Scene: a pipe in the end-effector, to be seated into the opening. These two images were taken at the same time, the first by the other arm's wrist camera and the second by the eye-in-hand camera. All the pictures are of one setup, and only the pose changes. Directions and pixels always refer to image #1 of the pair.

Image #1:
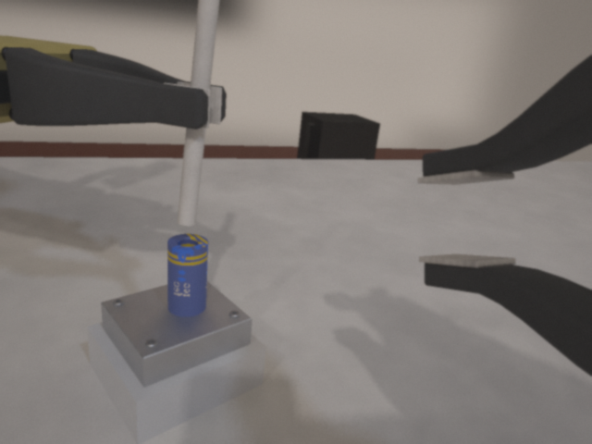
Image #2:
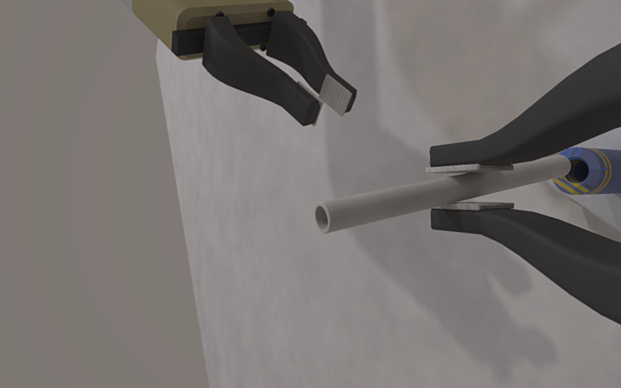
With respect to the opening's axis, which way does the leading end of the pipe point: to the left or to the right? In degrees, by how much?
5° left

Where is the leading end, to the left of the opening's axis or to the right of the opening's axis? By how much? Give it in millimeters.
0.8 mm left

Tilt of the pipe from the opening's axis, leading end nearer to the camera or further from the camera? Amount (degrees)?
7° nearer

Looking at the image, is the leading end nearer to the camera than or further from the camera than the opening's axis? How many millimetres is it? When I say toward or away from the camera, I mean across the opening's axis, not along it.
1.5 mm nearer
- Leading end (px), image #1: (186, 223)
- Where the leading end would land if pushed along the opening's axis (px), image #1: (186, 243)
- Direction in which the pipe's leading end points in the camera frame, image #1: [-0.15, 0.96, 0.23]
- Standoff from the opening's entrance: 8.7 mm

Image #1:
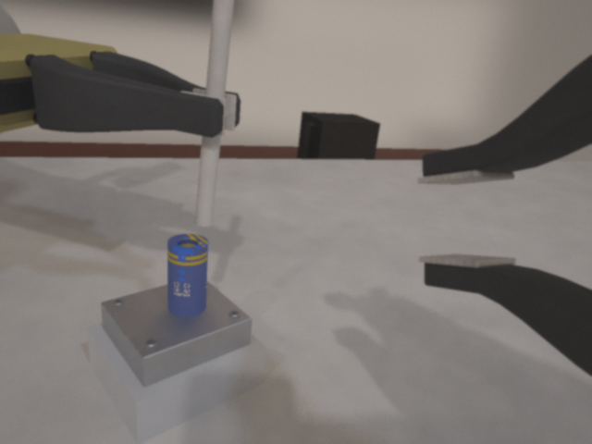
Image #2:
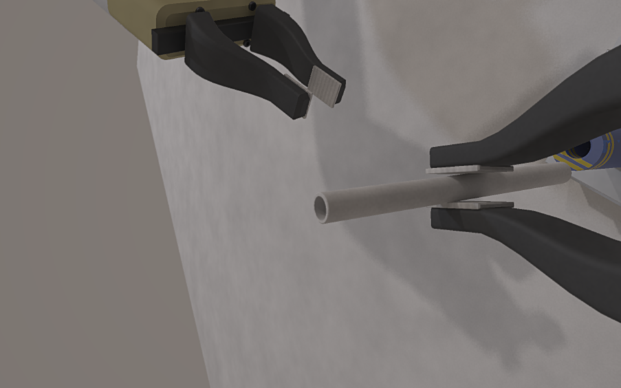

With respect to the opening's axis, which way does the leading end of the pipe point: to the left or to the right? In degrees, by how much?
3° left

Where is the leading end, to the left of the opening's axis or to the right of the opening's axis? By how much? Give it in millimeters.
6.1 mm right

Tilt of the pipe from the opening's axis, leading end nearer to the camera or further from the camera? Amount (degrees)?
1° nearer

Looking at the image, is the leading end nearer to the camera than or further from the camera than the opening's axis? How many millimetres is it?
6.2 mm further
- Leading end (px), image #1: (203, 223)
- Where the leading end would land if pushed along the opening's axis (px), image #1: (203, 235)
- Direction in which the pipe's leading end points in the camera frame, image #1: [-0.15, 0.93, 0.34]
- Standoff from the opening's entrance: 5.6 mm
